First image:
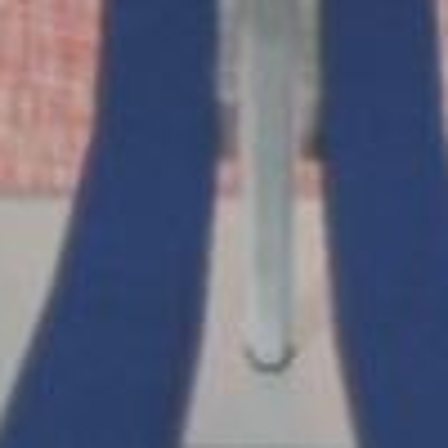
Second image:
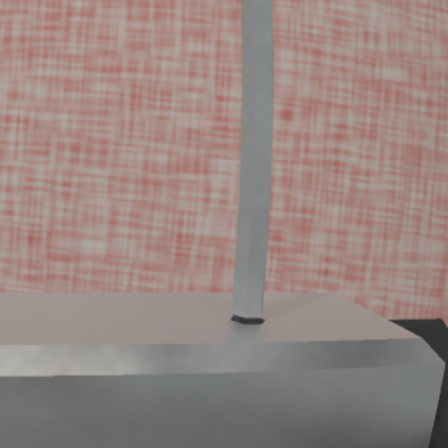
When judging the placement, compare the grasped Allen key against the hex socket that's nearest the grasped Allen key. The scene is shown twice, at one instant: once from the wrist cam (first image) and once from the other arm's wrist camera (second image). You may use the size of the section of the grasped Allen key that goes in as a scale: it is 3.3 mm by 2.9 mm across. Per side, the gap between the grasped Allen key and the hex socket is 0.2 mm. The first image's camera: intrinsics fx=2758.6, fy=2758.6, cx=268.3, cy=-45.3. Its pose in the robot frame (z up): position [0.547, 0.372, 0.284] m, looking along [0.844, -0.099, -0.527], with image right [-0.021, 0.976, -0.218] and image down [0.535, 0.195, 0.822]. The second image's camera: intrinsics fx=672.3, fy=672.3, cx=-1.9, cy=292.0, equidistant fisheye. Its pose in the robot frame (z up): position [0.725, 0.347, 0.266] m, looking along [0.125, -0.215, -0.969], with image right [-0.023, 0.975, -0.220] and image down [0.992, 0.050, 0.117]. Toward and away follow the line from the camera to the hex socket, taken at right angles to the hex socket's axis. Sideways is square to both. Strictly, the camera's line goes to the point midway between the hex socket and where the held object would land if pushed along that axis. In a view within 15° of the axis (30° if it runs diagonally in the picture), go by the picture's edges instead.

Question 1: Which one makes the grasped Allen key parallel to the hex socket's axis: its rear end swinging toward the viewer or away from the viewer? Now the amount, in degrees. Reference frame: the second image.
0°
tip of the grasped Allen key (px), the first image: (268, 346)
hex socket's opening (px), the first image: (269, 350)
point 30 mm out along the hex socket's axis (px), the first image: (269, 200)
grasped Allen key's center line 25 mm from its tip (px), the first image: (268, 222)
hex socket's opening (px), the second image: (247, 319)
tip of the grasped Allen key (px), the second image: (246, 315)
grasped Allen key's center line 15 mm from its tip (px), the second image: (256, 160)
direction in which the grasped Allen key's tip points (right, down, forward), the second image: [0.00, 0.98, 0.22]
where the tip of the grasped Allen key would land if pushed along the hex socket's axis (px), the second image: (246, 319)
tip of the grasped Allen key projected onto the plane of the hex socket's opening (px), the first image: (268, 348)
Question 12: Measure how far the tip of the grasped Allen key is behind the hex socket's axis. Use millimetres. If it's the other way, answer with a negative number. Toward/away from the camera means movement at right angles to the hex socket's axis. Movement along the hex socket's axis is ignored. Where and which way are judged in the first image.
0.1
